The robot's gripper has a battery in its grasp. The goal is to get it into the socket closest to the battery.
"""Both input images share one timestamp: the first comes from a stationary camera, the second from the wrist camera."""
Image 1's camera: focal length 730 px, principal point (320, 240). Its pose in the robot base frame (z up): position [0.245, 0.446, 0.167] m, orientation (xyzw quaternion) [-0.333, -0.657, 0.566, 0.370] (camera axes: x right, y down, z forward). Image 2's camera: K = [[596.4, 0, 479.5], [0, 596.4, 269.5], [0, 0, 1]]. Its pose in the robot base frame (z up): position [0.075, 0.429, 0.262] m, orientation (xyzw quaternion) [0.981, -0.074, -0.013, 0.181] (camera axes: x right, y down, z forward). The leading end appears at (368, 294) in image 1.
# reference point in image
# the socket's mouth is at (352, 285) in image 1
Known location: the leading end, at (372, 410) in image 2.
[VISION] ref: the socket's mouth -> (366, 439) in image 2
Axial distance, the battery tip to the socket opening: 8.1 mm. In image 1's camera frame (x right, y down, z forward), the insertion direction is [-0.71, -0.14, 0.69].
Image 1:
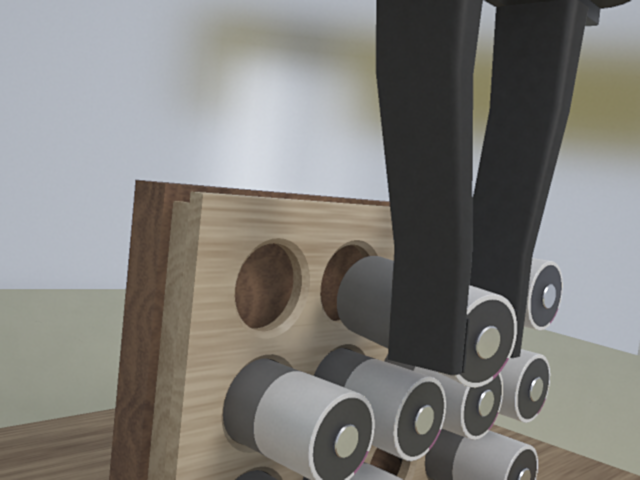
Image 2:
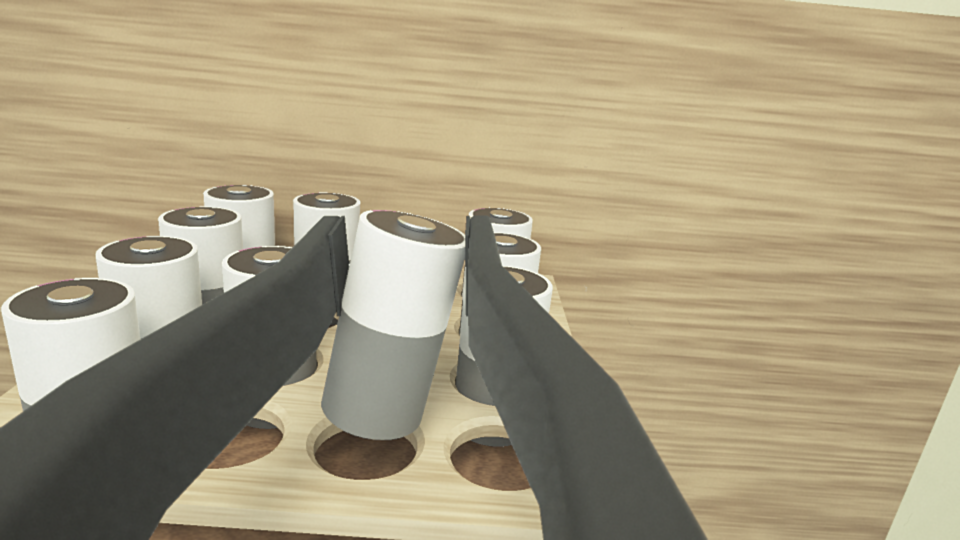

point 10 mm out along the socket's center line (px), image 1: (375, 290)
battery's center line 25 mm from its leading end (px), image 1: (421, 316)
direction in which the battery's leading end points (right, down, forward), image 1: [-0.58, -0.19, 0.79]
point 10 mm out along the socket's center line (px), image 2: (367, 407)
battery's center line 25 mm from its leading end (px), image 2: (392, 323)
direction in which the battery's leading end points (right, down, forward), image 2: [-0.26, 0.92, 0.29]
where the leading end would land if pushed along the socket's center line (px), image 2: (371, 436)
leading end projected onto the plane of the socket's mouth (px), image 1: (349, 290)

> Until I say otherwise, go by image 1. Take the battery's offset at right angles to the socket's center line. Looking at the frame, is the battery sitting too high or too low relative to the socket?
Too low

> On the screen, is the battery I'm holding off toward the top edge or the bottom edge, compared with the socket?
bottom

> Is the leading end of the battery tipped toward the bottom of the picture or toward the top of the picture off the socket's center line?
up

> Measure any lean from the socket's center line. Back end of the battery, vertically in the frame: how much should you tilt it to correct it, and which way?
5°, up

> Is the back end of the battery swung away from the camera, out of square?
No

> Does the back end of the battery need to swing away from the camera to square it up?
Yes

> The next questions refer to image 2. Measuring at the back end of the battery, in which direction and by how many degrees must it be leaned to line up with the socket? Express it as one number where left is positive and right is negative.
+10°

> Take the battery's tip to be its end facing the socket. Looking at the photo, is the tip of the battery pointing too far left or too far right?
It's pointing too far left.
